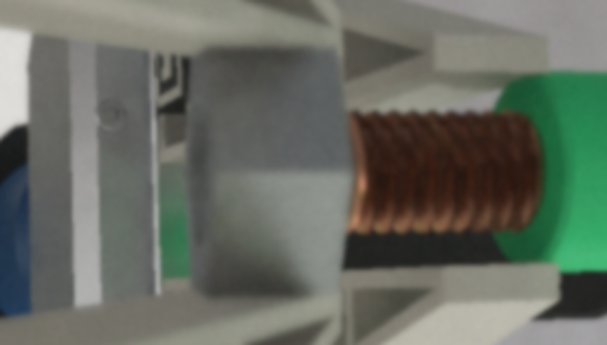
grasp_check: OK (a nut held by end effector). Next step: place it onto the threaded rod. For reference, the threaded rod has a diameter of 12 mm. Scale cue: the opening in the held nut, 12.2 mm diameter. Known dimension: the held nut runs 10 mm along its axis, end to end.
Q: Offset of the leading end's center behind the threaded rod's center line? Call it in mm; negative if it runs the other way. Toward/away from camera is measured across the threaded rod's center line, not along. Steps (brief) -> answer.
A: Leading end at [323, 172], threaded rod at [338, 172]
Gap along the axis ≈ 6.3 mm
Pushed straight on, it lands at [396, 172]
Its miss has a component of 58.6 px toward the viewer
Scale that way ≈ 3.66 px/mm
Offset = 58.6 / 3.66 = 16.0 mm
So: -16.0

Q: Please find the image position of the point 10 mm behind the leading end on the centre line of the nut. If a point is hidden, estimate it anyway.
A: [200, 172]

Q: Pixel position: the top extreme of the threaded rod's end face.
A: [337, 110]

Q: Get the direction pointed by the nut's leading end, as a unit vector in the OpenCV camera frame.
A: [0.99, 0.00, 0.14]

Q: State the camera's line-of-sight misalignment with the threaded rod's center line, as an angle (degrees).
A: 72
